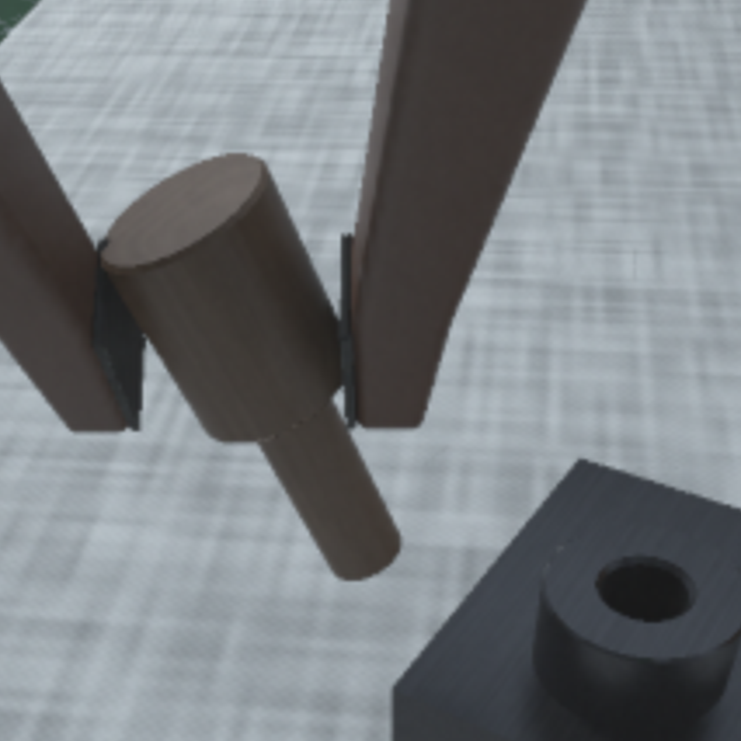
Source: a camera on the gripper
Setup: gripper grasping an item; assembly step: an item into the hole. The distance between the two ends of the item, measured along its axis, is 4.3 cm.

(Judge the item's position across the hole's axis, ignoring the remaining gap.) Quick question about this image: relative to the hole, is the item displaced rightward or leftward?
It's displaced leftward.

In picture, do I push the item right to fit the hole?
Yes

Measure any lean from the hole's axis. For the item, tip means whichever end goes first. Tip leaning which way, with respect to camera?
Away from the camera.

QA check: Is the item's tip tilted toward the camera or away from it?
The tip is tilted 5° away from the camera.

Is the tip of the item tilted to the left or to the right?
The tip is tilted to the right.

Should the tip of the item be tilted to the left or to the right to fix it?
The tip should be tilted to the left.

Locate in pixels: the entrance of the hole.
(646, 587)

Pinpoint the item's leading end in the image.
(365, 552)

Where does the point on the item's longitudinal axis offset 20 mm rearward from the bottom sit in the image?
(292, 416)

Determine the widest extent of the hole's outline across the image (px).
89 px

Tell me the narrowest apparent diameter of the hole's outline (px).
57 px

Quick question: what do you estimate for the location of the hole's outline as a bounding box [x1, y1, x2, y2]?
[601, 559, 690, 617]

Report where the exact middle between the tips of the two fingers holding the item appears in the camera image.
(244, 383)

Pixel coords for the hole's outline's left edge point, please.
(601, 584)

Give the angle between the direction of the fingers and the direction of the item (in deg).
32 degrees

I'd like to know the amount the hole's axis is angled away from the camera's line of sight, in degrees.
50 degrees

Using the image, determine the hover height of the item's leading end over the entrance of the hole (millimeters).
3.9 mm

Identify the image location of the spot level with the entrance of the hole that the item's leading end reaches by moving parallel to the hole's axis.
(366, 578)
